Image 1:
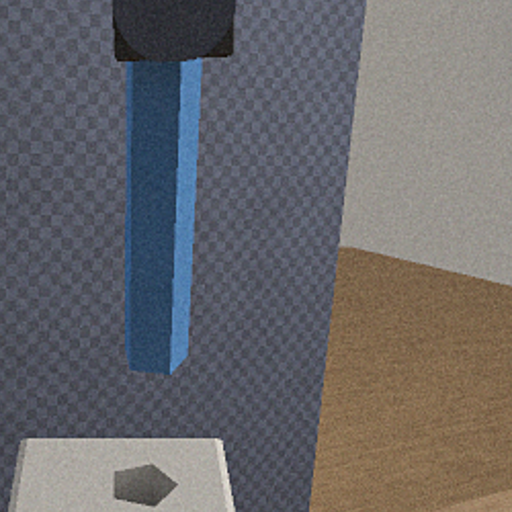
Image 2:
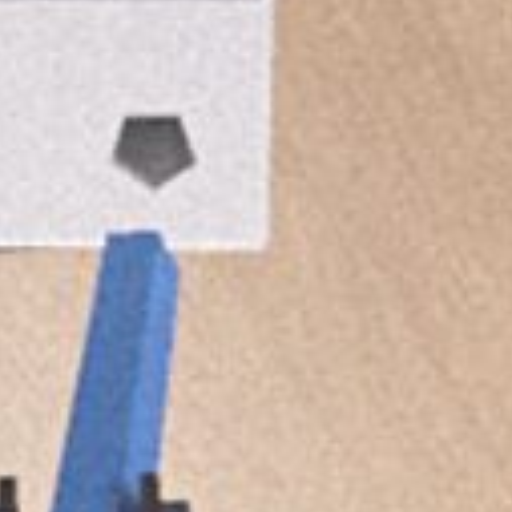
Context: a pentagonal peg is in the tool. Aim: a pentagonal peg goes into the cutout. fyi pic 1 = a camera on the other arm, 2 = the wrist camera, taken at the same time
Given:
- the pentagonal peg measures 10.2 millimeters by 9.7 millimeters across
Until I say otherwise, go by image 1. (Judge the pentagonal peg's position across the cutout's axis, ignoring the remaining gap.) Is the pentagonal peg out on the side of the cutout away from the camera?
No
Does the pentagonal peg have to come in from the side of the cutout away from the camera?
No
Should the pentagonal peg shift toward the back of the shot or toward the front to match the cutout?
Toward the back
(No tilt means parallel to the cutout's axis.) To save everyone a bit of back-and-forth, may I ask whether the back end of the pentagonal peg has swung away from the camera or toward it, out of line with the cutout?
Toward
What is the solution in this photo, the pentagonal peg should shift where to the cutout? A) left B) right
A
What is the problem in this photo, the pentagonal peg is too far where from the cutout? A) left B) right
B
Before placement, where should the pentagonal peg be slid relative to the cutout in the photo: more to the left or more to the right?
It should be slid more to the left.
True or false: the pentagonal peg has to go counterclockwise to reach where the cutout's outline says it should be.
False.
